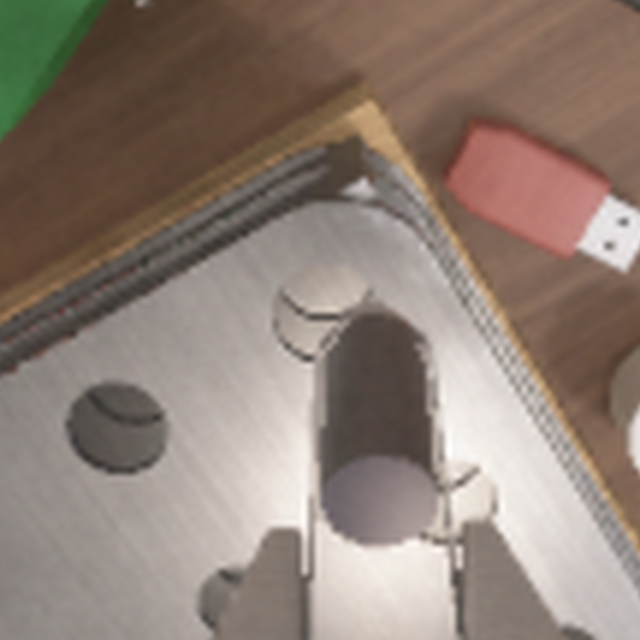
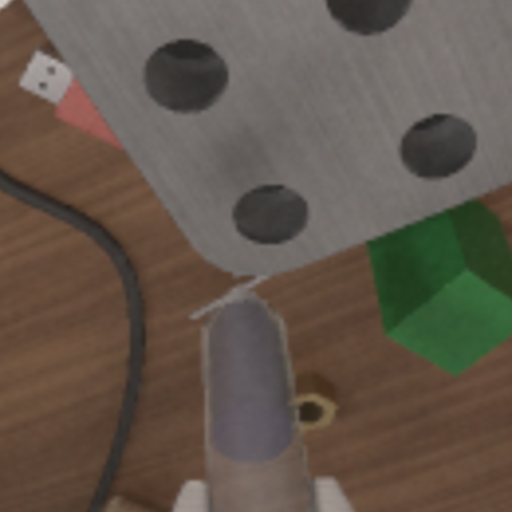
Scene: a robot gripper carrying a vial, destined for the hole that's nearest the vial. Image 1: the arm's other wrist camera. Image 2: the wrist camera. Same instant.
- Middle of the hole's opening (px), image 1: (325, 315)
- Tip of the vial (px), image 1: (372, 309)
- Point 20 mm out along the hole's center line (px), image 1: (326, 365)
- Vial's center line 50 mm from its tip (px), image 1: (381, 540)
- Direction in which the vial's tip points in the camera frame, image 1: [0.01, -0.37, 0.93]
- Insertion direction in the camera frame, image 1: [-0.01, -0.19, 0.98]
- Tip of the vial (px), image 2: (240, 293)
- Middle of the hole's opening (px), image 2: (271, 215)
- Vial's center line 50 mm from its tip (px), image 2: (256, 461)
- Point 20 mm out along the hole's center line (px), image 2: (276, 278)
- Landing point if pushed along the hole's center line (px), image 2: (238, 239)
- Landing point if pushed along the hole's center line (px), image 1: (368, 270)
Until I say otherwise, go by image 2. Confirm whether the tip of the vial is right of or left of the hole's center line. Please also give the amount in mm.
Left, 7 mm
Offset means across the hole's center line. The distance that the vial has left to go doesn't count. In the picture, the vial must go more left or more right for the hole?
More right
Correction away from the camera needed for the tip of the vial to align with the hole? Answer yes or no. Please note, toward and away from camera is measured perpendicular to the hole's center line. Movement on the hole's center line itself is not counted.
No
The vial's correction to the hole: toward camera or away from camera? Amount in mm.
Toward camera, 6 mm.
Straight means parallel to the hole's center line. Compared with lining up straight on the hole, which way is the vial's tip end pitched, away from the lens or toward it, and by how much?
Away from the lens, 10°
